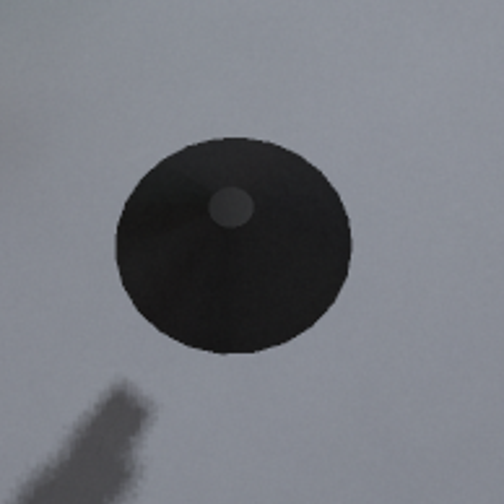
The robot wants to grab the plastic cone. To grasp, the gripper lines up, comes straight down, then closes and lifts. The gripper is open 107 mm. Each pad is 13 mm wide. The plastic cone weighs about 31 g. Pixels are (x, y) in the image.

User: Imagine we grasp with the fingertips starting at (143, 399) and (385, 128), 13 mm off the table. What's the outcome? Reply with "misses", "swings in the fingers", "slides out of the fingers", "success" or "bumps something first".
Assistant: slides out of the fingers
